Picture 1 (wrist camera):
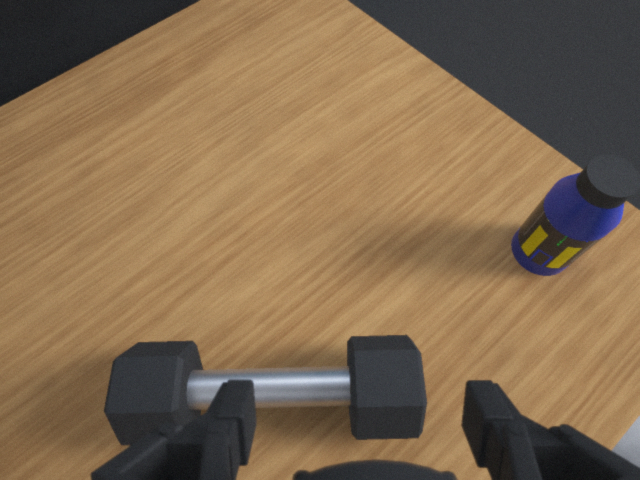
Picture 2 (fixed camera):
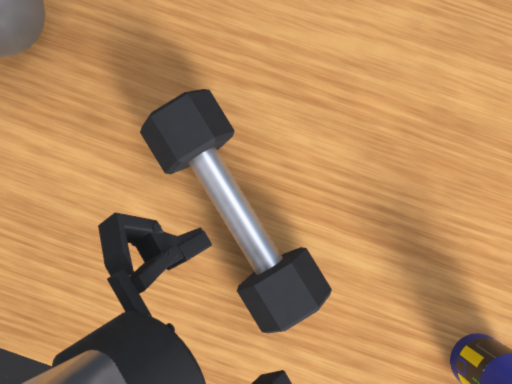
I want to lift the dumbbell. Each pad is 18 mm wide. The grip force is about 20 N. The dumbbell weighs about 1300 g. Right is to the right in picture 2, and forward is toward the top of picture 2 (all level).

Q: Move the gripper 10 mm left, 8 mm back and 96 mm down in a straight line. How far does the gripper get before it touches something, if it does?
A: All the way
